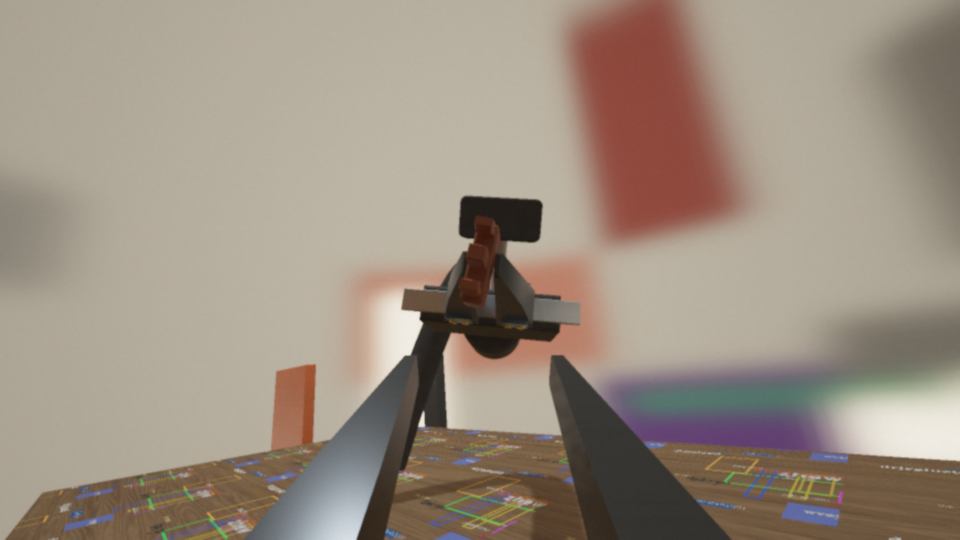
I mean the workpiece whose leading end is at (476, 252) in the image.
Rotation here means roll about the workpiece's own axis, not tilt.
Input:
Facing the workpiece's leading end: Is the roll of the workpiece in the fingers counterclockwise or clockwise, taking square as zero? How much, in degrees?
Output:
Clockwise, 8 degrees
